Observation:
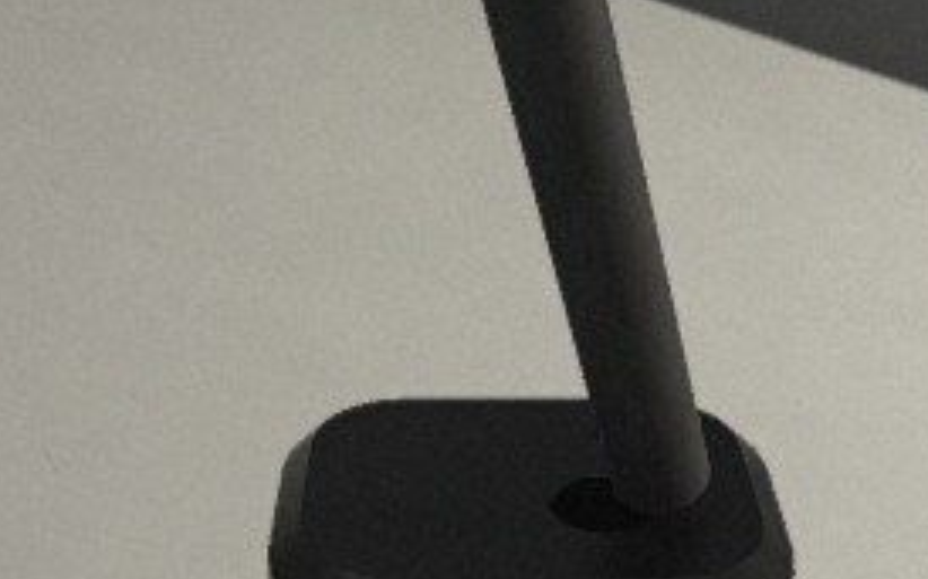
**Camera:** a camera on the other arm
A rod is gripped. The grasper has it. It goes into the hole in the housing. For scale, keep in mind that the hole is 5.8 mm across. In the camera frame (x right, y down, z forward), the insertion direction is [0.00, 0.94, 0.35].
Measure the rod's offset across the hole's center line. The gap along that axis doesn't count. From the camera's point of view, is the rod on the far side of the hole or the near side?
The far side

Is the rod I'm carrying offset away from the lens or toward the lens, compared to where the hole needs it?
It's offset away from the lens.

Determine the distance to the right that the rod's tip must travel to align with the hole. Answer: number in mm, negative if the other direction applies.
-3.2

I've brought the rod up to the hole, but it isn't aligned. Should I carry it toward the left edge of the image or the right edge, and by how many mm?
The left edge, 3.2 mm

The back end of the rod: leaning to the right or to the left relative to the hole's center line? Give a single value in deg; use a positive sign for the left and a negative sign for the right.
11

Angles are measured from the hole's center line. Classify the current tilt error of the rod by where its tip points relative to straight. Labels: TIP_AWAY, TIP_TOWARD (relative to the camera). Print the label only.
TIP_AWAY

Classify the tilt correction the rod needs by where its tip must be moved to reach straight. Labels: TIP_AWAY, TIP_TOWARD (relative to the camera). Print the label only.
TIP_TOWARD

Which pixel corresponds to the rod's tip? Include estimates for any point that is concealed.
(661, 480)

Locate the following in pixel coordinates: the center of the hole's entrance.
(601, 503)

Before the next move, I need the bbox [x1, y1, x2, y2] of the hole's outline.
[548, 477, 654, 532]

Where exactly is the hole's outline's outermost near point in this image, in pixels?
(599, 532)

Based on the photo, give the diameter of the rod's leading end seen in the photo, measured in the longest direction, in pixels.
84

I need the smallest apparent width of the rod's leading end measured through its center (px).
62

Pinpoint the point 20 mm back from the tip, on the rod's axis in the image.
(593, 200)

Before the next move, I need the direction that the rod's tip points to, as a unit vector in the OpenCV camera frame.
[0.23, 0.78, 0.59]

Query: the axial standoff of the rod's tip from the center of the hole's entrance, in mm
1.0

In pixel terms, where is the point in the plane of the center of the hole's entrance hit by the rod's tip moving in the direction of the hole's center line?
(661, 496)

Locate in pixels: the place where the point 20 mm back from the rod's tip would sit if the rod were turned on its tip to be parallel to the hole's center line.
(677, 134)
